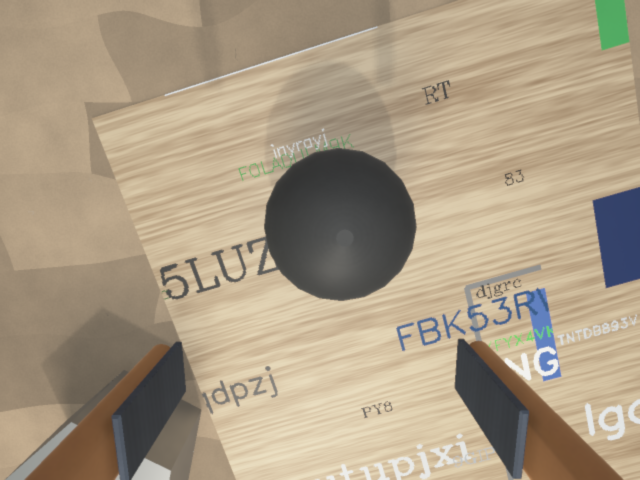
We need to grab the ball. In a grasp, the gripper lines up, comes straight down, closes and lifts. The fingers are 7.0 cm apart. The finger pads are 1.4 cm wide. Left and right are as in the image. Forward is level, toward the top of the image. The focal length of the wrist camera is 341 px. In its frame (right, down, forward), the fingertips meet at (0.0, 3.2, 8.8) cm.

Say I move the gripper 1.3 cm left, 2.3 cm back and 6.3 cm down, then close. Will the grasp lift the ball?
No.
